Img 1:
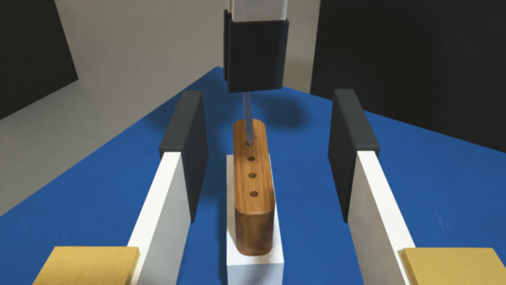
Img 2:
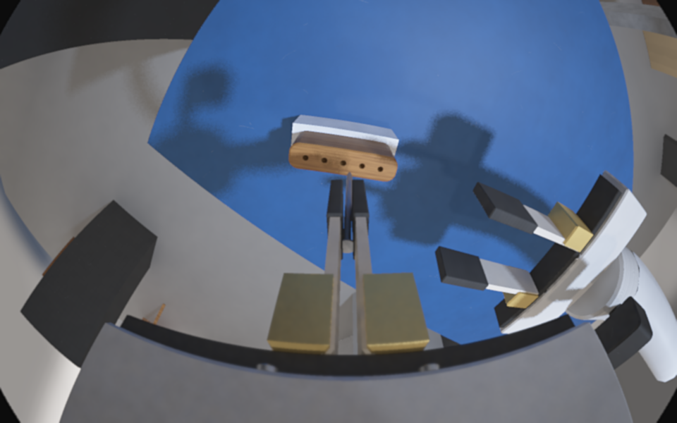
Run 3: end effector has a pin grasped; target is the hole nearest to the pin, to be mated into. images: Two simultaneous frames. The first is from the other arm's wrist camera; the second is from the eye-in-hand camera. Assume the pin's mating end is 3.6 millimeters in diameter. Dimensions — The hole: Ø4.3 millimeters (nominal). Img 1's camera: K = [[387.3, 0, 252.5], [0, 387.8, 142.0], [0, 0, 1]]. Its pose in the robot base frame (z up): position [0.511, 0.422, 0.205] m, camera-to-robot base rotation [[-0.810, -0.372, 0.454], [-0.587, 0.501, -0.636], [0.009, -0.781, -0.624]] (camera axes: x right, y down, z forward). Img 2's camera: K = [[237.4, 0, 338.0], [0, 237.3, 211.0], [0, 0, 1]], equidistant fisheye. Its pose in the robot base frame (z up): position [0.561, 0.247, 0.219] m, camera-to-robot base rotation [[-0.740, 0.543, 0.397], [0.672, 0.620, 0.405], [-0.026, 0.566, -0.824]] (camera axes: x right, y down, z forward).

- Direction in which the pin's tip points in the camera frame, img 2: [0.06, -0.61, 0.79]
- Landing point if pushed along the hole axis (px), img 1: (250, 164)
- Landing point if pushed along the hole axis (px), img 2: (349, 164)
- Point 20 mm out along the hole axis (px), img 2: (343, 175)
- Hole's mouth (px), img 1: (251, 158)
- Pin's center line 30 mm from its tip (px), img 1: (246, 96)
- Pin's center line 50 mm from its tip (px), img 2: (347, 222)
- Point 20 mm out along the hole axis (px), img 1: (251, 128)
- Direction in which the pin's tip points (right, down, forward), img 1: [0.06, 0.79, 0.61]
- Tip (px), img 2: (349, 171)
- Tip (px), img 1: (250, 147)
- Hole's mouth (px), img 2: (343, 163)
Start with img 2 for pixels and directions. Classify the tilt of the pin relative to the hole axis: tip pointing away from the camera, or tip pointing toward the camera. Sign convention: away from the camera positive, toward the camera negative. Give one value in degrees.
-3
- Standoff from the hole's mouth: 11.7 mm
